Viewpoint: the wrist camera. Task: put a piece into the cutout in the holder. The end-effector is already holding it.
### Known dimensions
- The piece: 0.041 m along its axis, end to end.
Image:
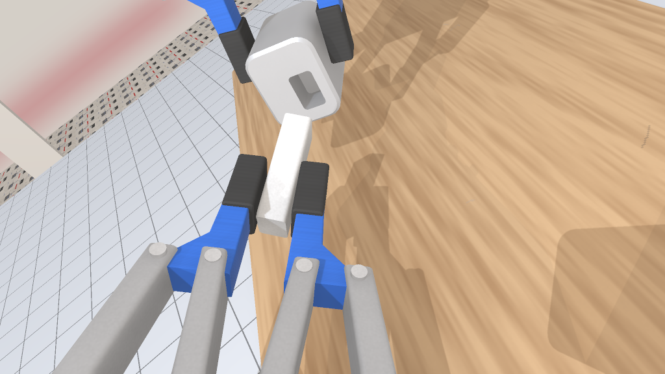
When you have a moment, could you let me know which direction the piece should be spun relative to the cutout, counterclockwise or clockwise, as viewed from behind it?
Counterclockwise
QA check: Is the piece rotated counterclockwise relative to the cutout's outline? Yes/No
No
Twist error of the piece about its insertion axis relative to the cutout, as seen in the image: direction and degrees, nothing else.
clockwise 30°
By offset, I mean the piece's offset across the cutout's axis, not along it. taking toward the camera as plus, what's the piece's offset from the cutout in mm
+1 mm
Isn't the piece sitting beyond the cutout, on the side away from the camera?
No
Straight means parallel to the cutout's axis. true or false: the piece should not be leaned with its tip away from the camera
false
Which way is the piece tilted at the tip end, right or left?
Right
